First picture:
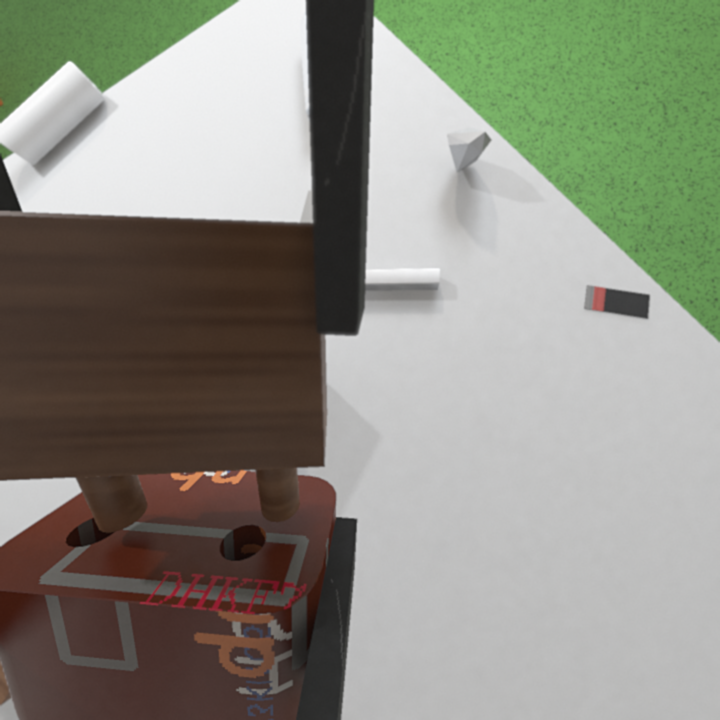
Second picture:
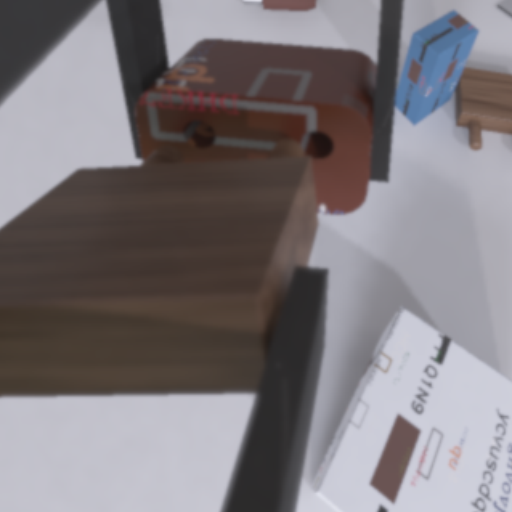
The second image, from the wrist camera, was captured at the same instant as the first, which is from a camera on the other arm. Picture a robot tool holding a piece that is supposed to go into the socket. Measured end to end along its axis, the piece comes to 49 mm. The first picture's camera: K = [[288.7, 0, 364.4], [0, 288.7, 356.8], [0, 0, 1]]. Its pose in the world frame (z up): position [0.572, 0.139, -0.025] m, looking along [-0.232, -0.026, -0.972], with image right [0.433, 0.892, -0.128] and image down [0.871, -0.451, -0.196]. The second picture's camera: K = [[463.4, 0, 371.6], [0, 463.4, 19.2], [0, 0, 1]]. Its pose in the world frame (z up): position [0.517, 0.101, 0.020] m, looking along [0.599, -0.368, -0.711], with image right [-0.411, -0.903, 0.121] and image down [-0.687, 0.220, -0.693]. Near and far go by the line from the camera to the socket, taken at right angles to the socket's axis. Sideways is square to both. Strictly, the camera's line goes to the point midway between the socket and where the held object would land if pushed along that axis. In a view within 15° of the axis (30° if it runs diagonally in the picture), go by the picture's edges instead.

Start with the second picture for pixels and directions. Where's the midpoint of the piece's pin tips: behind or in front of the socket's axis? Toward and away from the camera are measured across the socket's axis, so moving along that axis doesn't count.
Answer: Behind

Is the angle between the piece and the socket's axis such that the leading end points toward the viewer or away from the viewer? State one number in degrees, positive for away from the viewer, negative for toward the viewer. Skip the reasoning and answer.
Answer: 10

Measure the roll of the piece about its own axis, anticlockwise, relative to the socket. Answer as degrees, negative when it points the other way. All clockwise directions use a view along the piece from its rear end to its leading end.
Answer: 9

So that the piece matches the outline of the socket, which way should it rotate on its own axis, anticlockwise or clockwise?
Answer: Clockwise

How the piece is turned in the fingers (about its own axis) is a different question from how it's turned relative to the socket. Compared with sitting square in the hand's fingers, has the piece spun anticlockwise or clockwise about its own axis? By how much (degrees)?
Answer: Anticlockwise, 9°

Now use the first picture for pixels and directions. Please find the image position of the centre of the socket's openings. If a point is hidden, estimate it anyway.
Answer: [169, 535]

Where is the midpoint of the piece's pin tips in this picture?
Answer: [204, 511]

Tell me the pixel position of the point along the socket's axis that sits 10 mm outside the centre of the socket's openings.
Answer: [163, 487]

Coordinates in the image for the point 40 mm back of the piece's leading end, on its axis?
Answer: [150, 295]

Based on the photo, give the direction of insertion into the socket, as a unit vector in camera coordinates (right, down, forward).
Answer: [-0.05, 0.98, 0.21]

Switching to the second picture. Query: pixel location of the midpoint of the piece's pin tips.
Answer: [228, 155]

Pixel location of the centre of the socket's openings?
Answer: [258, 139]

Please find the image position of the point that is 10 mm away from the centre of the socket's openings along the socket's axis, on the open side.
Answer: [243, 168]

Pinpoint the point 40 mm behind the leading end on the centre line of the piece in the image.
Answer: [127, 292]

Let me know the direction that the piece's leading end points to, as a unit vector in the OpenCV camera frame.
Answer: [0.06, -0.20, 0.98]

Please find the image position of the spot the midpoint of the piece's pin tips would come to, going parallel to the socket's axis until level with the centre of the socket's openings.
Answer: [234, 145]

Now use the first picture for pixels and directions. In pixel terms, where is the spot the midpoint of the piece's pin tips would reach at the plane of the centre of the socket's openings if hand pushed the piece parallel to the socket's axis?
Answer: [206, 528]
